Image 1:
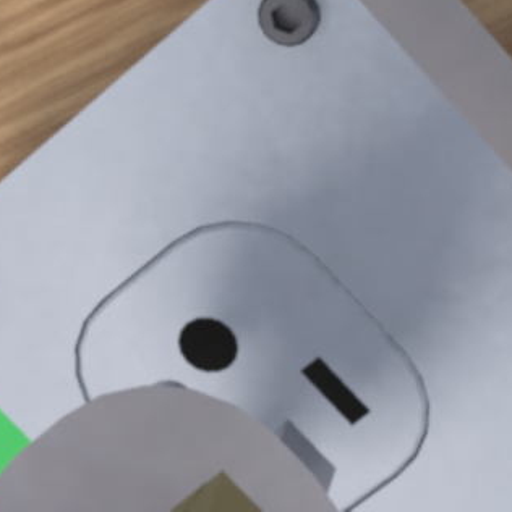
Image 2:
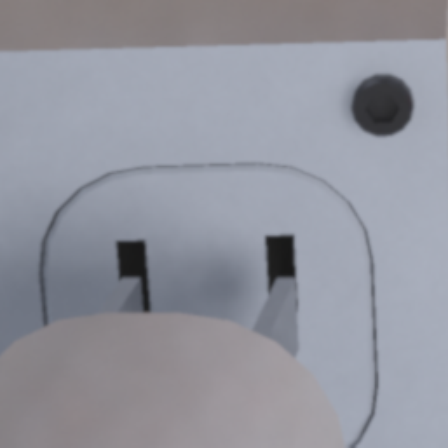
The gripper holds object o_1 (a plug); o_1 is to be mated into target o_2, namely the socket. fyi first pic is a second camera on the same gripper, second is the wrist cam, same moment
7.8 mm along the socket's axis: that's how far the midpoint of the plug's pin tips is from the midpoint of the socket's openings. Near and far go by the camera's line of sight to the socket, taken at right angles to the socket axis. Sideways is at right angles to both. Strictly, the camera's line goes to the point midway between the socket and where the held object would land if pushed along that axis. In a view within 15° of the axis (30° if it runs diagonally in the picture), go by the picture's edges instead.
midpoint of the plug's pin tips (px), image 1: (216, 447)
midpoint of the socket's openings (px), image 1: (250, 389)
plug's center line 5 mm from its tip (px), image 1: (201, 477)
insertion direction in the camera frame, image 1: [0.09, -0.27, 0.96]
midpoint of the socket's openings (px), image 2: (211, 330)
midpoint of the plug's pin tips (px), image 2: (215, 368)
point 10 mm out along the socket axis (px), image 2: (191, 388)
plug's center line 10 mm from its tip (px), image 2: (182, 433)
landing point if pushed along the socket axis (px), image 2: (229, 324)
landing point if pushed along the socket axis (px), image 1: (242, 402)
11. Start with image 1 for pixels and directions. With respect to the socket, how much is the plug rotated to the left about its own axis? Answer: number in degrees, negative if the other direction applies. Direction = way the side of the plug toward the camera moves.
0
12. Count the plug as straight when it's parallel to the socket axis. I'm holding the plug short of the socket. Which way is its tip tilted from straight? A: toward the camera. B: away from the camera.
B
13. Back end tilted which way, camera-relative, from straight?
Toward the camera.
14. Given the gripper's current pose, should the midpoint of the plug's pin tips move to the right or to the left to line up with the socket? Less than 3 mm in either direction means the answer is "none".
none
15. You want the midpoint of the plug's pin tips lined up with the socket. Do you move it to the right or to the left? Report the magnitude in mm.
0 mm
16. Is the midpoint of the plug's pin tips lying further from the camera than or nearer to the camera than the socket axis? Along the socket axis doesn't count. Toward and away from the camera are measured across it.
further
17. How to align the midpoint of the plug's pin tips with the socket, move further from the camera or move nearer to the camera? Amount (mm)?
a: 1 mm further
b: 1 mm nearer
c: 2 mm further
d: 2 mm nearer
d
